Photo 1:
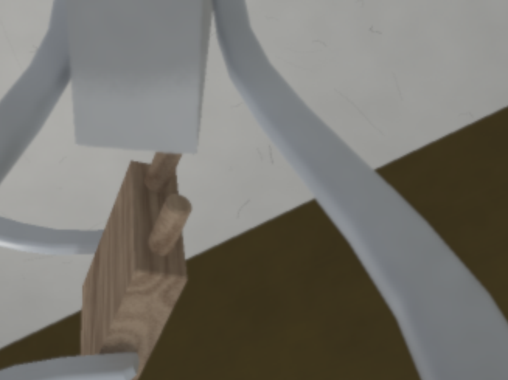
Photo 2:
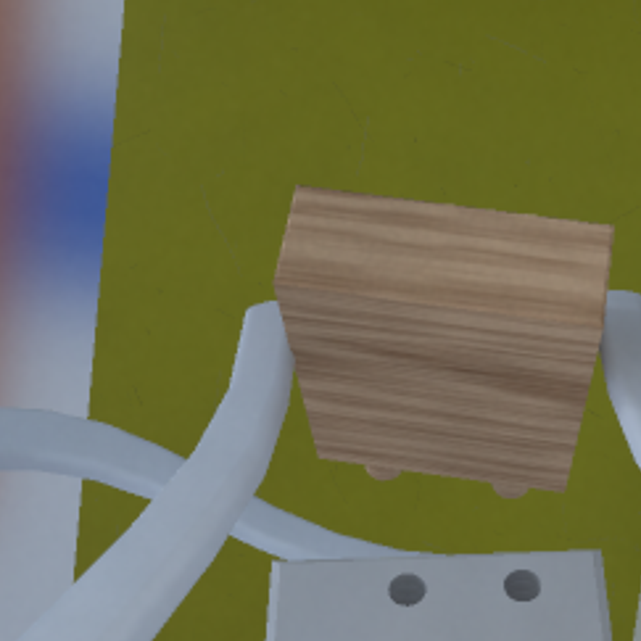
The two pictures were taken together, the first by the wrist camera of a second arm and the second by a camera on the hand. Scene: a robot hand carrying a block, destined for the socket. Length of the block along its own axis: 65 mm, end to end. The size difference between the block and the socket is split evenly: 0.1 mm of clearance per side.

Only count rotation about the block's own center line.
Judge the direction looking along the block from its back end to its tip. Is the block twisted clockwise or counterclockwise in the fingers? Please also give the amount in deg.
clockwise, 10.3 degrees
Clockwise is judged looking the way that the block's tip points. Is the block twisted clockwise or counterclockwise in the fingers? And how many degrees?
clockwise, 10.3 degrees
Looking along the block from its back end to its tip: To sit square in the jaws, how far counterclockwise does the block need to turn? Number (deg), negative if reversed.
+10.3
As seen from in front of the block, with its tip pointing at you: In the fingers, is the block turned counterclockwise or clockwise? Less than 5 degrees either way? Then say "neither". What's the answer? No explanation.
counterclockwise
